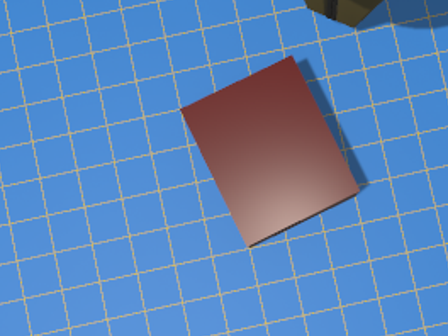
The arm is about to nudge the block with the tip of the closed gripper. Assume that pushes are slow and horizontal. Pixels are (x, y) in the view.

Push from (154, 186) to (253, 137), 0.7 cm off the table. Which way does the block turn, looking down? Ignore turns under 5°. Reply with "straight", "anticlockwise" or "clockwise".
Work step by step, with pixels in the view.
In the view, it goes mostly right.
The center of mass is at (270, 154).
The push's line passes above the center of mass.
Pushing right, above the center of mass, turns it clockwise.
Answer: clockwise
